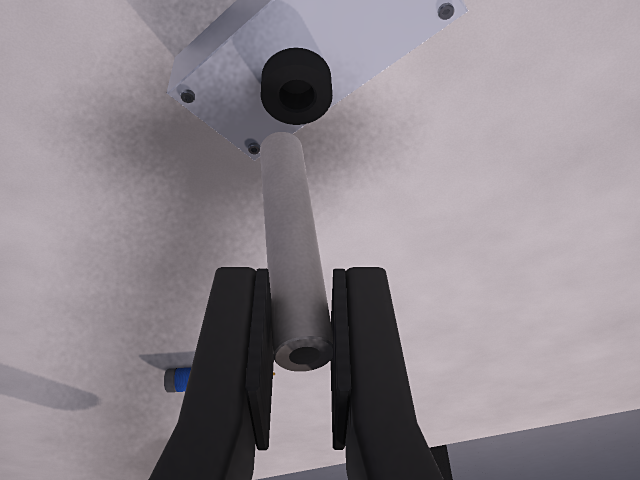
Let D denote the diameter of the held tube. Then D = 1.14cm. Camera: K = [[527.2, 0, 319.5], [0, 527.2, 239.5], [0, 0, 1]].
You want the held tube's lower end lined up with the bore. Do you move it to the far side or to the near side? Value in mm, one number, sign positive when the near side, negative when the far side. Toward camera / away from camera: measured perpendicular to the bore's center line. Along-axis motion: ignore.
-16
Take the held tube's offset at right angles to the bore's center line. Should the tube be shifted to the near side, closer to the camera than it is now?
No
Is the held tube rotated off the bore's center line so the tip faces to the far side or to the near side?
Far side
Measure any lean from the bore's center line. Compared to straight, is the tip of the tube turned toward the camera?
No
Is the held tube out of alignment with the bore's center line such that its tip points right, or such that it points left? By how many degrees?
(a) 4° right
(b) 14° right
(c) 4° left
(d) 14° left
c
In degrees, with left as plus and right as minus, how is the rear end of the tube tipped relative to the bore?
-4°
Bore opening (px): x=296, y=96
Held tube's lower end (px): x=281, y=149
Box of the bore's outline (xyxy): [279, 81, 314, 110]
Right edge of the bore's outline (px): x=314, y=96
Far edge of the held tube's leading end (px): x=281, y=167
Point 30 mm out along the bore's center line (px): x=298, y=155
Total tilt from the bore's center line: 8°
